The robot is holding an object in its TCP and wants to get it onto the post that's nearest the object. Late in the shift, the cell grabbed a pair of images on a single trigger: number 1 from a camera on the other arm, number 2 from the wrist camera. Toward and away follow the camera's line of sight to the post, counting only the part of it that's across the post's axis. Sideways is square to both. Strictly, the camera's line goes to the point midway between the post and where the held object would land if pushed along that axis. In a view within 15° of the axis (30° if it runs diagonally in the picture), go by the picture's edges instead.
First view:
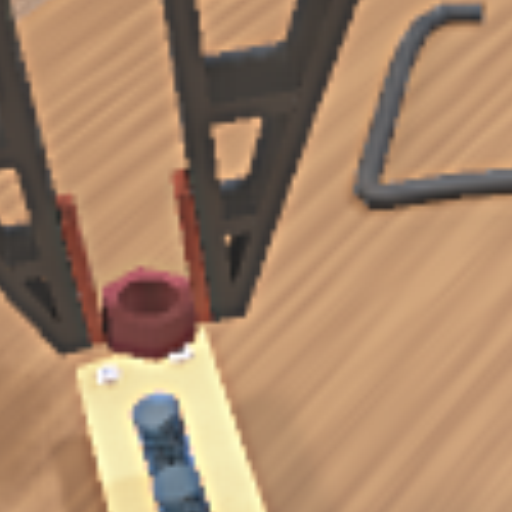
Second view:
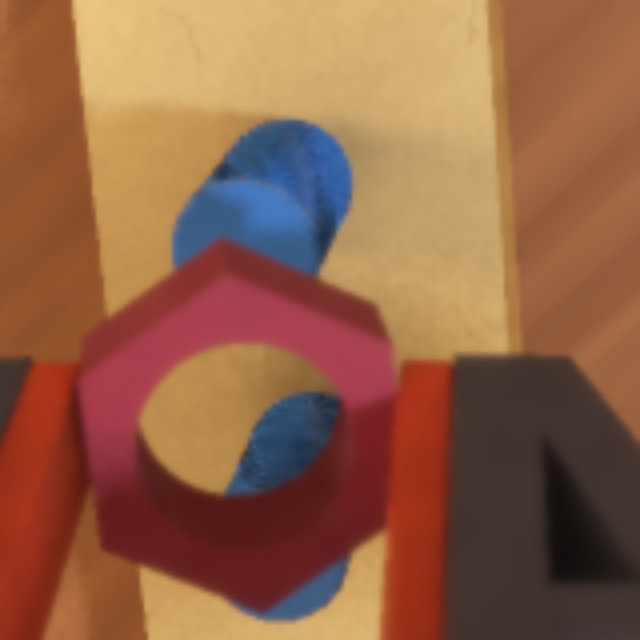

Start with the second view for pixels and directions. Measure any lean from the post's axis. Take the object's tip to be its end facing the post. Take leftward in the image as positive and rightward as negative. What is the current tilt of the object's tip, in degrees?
10°

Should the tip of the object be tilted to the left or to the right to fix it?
The tip should be tilted to the right.

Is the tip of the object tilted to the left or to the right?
The tip is tilted to the left.

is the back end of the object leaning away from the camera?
no

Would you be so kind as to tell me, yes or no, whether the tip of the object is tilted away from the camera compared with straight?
Yes

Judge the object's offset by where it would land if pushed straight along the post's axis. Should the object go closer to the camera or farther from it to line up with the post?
Closer

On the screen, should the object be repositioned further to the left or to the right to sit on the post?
It should be repositioned further to the left.

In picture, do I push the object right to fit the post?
No
